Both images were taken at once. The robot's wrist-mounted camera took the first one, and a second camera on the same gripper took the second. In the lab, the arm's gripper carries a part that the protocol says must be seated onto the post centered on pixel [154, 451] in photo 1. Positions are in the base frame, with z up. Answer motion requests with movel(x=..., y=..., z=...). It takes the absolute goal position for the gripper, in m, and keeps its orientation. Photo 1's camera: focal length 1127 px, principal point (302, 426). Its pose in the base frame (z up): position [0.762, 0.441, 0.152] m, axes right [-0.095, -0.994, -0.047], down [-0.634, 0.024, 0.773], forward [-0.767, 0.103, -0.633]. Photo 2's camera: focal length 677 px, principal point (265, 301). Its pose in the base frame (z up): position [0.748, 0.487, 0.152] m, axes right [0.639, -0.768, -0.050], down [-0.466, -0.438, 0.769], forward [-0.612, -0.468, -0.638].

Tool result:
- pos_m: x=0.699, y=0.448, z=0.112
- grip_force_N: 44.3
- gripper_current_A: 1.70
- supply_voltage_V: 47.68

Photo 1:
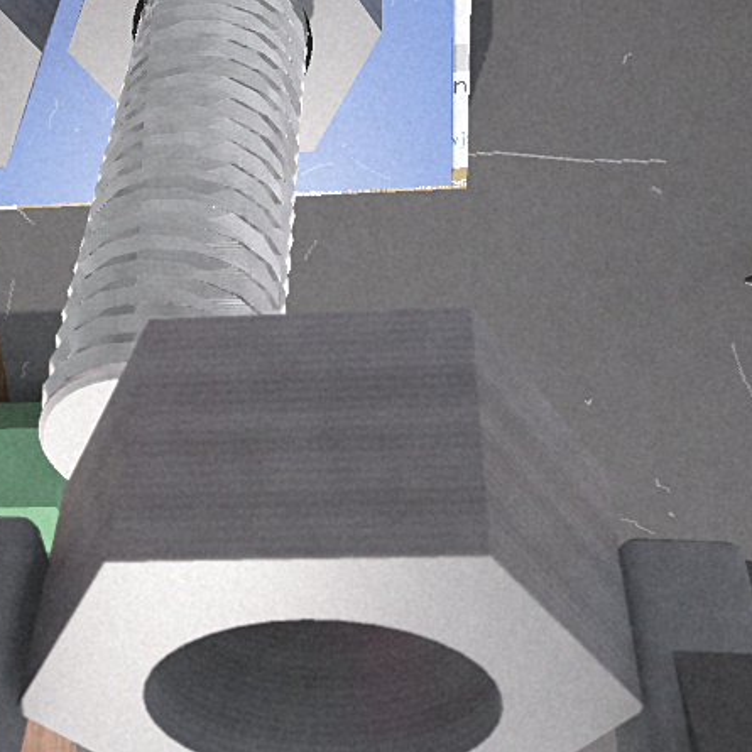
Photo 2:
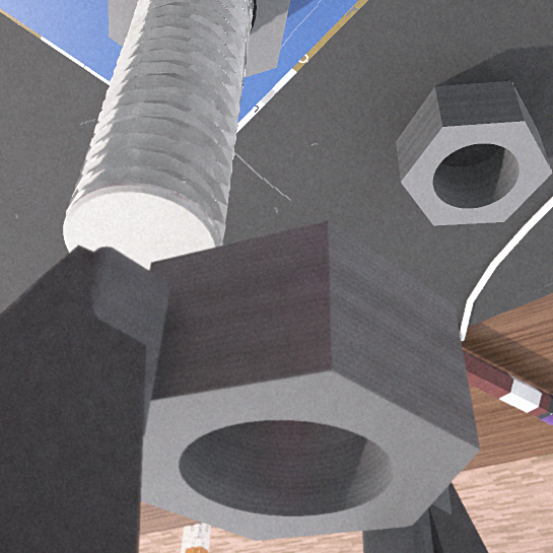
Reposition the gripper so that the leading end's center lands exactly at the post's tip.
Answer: movel(x=0.689, y=0.464, z=0.101)
